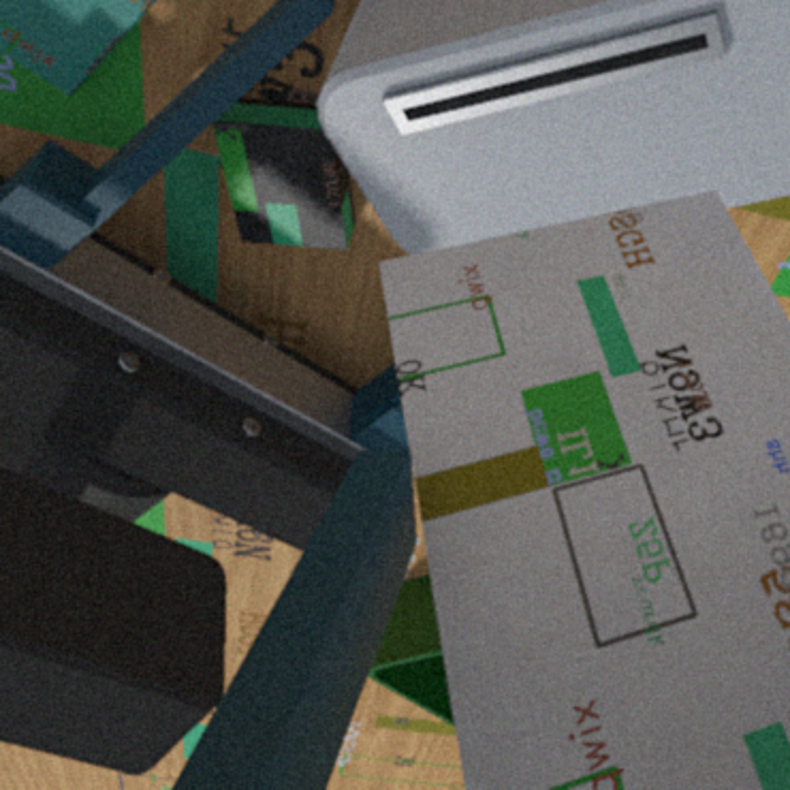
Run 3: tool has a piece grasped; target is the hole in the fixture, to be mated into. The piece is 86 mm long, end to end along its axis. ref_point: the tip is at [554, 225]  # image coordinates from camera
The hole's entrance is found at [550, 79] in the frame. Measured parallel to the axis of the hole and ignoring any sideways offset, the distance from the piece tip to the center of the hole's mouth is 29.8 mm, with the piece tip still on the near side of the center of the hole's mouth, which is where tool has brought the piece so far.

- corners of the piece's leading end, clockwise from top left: [388, 259], [707, 190], [707, 194], [389, 263]
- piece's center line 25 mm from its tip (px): [598, 347]
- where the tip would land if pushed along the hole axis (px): [564, 113]
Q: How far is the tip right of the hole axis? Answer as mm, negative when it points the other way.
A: 2.9
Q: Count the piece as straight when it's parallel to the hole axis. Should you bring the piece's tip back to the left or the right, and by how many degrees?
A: The right, 18°
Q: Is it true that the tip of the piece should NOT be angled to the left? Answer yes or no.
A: yes
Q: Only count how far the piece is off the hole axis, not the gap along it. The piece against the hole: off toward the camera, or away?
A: away
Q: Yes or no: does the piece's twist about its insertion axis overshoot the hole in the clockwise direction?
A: Yes
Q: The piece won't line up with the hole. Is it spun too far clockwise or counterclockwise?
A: It's spun 16° too far clockwise.
